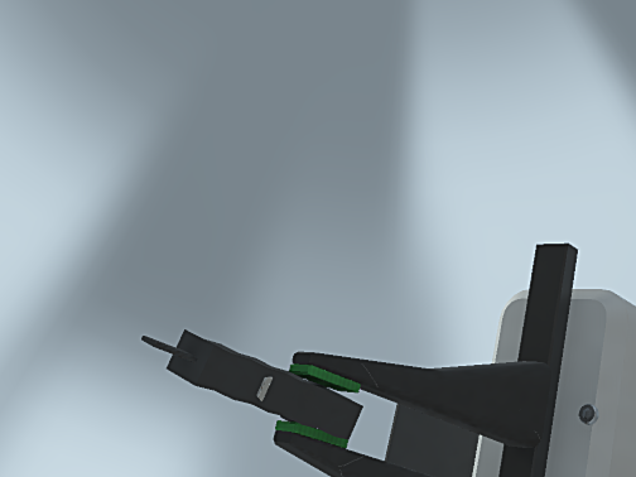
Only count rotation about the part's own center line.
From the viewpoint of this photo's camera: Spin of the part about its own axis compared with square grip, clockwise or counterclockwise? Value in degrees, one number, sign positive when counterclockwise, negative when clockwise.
-15

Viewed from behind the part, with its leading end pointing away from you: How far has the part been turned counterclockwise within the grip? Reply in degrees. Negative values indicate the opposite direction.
15

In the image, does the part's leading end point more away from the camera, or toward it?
toward
